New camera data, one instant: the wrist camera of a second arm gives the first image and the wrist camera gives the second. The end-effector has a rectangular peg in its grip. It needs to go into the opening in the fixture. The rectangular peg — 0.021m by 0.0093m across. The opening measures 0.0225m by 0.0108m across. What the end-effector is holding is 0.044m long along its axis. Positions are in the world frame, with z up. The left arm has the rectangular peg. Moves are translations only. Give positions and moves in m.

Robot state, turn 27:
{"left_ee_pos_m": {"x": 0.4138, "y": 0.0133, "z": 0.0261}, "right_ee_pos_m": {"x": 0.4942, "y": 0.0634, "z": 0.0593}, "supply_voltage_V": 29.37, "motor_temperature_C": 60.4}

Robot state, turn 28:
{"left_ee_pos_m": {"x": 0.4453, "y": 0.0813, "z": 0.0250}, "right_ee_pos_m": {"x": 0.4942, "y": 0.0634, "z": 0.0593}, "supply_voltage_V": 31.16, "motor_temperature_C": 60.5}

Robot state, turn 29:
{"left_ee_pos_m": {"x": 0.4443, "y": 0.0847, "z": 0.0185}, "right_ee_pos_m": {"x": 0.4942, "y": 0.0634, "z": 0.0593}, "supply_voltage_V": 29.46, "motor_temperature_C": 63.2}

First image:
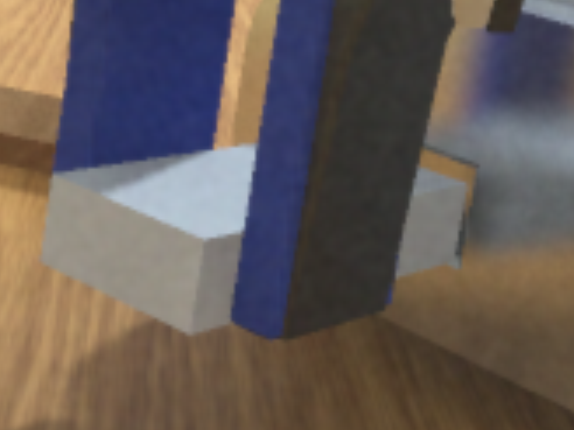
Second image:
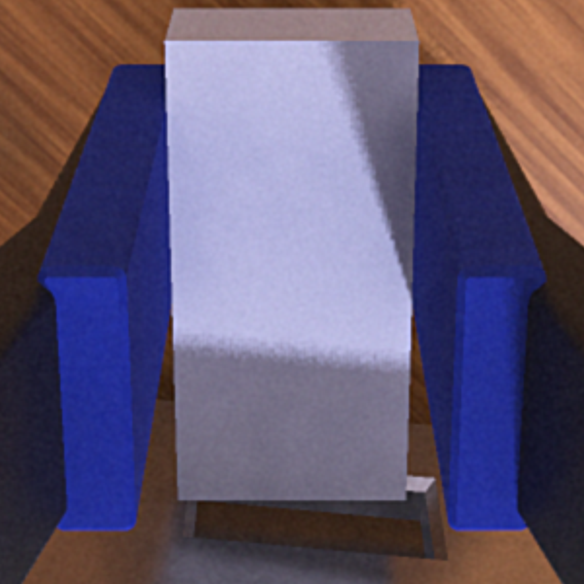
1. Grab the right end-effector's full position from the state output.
{"x": 0.4942, "y": 0.0634, "z": 0.0593}
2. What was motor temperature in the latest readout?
63.2 C
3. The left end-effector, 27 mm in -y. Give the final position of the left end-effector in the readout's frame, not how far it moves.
{"x": 0.4443, "y": 0.0577, "z": 0.0185}
